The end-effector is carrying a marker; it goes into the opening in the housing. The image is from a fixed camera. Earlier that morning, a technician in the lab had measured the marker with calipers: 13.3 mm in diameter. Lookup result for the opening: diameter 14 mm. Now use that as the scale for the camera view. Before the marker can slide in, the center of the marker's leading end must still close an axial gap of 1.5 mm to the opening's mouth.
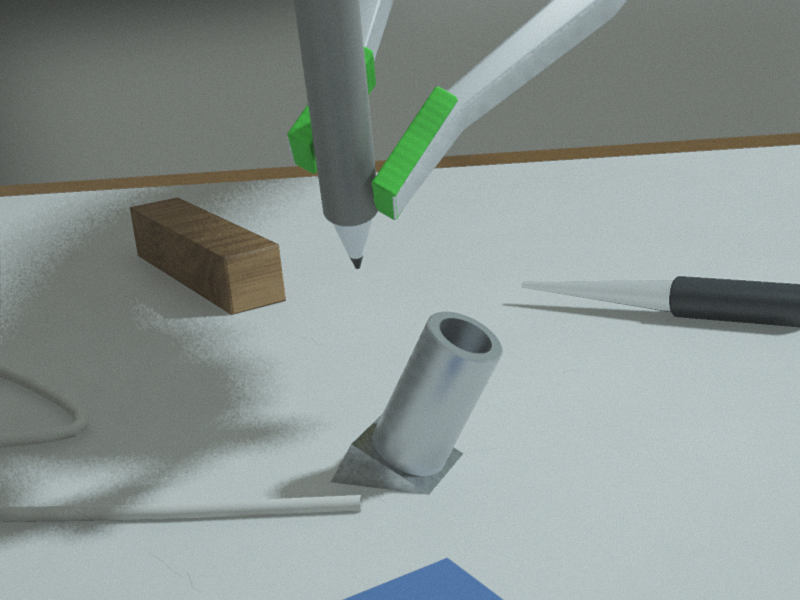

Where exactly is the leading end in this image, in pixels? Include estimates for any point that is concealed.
[357, 267]
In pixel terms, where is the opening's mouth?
[465, 335]
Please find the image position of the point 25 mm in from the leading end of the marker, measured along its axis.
[348, 188]
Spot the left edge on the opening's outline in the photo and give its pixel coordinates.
[439, 323]
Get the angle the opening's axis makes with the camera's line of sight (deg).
61
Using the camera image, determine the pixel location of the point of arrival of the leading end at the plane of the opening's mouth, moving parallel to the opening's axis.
[355, 272]
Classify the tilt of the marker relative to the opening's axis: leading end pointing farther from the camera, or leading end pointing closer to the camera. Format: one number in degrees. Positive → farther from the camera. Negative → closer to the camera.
19
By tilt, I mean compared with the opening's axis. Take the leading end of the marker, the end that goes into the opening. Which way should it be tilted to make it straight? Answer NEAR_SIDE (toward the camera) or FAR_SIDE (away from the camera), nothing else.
NEAR_SIDE
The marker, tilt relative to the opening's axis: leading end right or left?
Right
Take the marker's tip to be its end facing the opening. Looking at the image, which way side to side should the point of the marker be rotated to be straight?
Left
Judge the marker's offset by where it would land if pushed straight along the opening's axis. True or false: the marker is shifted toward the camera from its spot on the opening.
False
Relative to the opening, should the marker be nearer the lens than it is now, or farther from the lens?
Nearer
